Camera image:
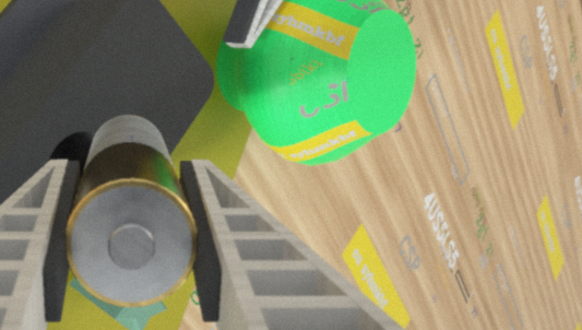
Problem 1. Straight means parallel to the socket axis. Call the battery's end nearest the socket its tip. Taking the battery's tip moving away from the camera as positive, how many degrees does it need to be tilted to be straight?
-33°

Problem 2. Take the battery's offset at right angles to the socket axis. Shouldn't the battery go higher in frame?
No

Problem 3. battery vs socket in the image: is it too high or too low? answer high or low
high

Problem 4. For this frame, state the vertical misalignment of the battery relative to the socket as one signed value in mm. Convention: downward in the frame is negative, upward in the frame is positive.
+9.3 mm

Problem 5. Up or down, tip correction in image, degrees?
Down 13°

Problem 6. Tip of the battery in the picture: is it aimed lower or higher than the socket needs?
higher

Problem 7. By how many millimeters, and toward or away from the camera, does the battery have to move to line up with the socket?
2.5 mm toward the camera.
